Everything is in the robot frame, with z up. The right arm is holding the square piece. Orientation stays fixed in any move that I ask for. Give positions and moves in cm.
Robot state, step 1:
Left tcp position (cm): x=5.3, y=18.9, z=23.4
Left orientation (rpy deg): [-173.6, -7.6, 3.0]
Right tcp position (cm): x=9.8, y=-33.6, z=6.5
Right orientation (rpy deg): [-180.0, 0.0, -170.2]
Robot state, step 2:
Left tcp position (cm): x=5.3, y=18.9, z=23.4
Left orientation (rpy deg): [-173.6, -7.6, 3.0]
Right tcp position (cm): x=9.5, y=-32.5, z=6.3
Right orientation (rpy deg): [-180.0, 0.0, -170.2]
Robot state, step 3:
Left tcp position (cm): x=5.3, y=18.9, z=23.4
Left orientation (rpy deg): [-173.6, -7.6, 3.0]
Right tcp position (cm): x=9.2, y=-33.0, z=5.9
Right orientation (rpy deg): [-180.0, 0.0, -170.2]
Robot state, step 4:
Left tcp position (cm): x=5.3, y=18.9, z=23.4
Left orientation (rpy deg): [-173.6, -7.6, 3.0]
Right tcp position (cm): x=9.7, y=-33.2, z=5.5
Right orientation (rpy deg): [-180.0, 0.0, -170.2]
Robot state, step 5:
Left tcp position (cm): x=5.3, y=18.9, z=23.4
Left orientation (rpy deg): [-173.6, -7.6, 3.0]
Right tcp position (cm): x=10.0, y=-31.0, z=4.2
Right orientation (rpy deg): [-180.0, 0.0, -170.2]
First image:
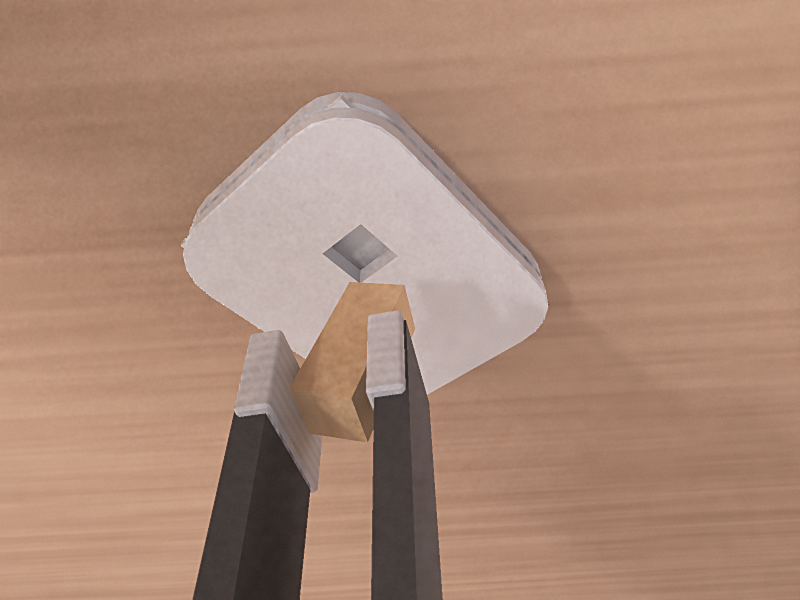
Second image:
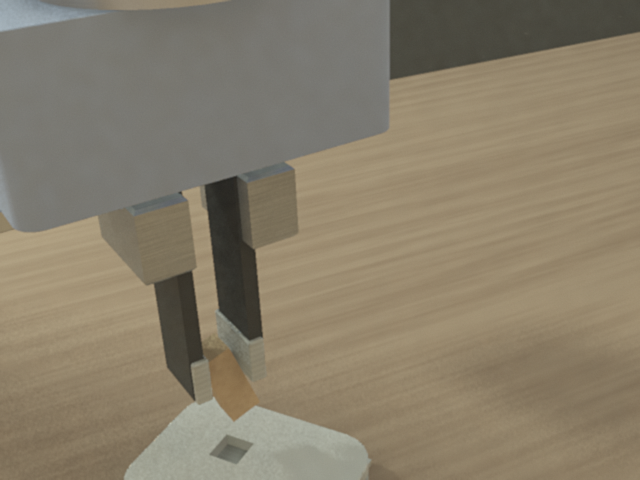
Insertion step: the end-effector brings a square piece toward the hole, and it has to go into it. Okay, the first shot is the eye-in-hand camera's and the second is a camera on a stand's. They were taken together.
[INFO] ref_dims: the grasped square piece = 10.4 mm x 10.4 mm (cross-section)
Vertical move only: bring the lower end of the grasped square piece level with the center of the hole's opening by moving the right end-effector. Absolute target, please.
x=10.0, y=-31.0, z=2.6
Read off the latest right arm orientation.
[-180.0, 0.0, -170.2]
